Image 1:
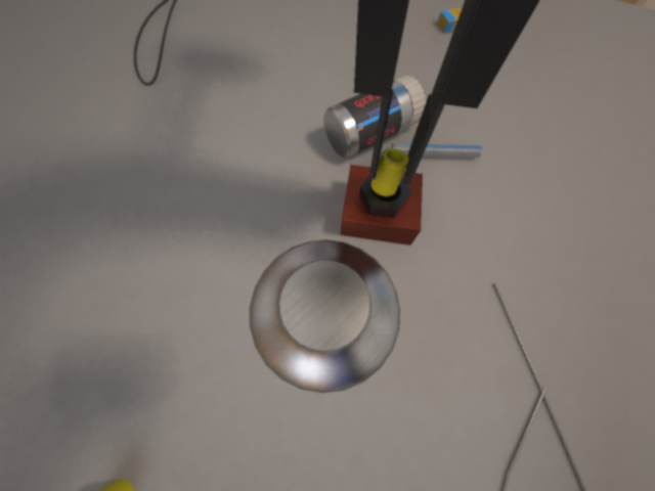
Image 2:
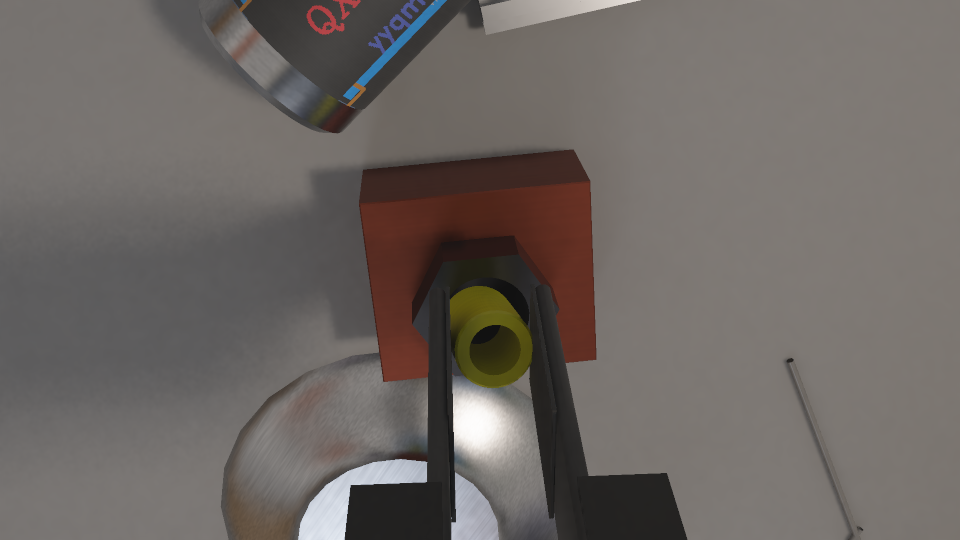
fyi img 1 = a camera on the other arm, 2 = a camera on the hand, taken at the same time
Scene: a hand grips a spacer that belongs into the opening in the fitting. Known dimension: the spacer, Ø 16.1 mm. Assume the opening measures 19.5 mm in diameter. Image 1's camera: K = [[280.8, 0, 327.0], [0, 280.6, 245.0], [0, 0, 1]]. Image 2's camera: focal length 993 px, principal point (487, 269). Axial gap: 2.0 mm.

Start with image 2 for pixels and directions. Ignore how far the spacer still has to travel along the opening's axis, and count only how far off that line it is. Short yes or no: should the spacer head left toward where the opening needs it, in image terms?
No

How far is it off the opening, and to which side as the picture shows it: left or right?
1.9 mm to the left

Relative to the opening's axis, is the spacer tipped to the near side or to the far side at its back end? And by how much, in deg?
11.9 degrees to the near side

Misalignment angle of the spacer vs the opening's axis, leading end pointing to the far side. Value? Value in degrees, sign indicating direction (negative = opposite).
11.9

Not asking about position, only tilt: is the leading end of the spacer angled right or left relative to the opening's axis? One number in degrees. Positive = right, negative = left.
-6.2

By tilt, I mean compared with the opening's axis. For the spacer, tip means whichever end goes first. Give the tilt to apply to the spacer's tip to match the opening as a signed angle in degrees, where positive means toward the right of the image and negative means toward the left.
+6.2°
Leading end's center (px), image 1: (383, 186)
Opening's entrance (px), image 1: (386, 189)
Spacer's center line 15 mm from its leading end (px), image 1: (391, 168)
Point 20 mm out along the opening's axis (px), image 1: (392, 169)
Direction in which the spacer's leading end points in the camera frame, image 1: [-0.13, 0.56, 0.82]
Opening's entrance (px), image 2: (486, 316)
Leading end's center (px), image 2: (478, 321)
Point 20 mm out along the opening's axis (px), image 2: (493, 360)
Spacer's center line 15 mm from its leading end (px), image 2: (488, 338)
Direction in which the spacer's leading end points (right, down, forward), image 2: [-0.15, -0.19, 0.97]
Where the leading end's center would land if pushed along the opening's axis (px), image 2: (477, 317)
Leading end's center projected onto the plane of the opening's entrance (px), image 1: (383, 188)
